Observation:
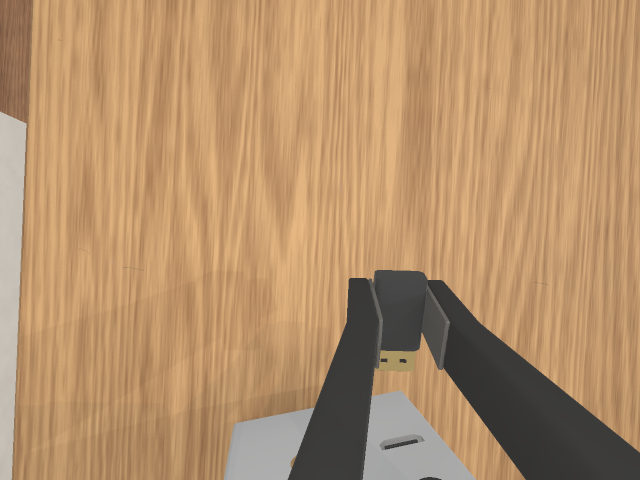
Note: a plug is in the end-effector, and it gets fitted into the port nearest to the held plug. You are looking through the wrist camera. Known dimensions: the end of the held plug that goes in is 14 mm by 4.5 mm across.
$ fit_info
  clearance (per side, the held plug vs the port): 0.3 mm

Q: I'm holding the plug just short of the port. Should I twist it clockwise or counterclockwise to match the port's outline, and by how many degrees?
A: Counterclockwise, 10 degrees.
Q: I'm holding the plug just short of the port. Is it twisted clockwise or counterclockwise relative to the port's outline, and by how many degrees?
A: Clockwise, 10 degrees.
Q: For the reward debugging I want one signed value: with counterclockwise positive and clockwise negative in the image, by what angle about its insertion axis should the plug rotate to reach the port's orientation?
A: 10°
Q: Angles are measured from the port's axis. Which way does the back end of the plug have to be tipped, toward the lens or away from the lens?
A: Away from the lens
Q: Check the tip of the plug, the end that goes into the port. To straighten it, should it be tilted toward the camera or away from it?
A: Toward the camera
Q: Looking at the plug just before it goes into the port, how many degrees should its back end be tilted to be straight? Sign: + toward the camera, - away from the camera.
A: -15°
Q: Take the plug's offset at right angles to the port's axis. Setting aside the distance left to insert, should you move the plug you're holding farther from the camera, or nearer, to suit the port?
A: Nearer
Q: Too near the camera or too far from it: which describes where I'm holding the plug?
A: Too far from it.
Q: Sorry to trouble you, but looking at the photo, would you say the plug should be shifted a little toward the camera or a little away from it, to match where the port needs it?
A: toward
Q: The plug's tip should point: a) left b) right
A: b
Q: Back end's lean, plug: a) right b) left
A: a
